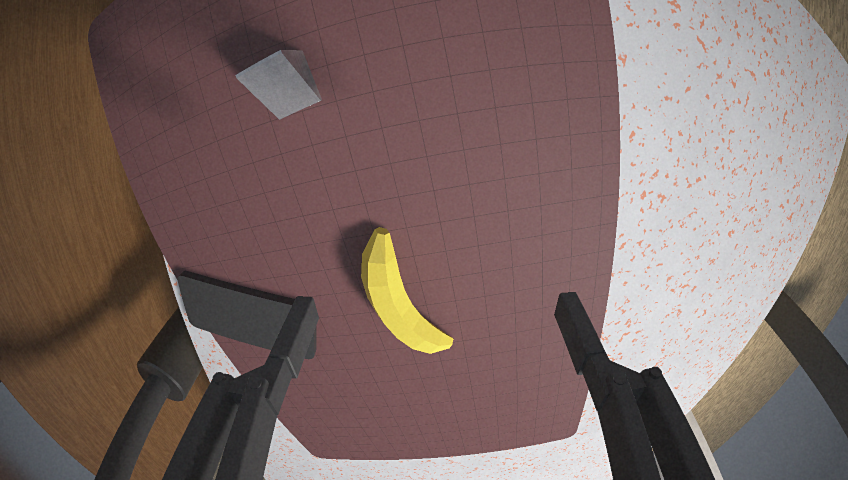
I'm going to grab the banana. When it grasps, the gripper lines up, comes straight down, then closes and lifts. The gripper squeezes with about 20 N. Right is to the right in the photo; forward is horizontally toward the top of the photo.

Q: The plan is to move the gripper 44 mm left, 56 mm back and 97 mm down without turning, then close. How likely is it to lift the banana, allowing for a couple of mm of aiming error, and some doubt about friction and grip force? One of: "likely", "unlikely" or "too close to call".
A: too close to call
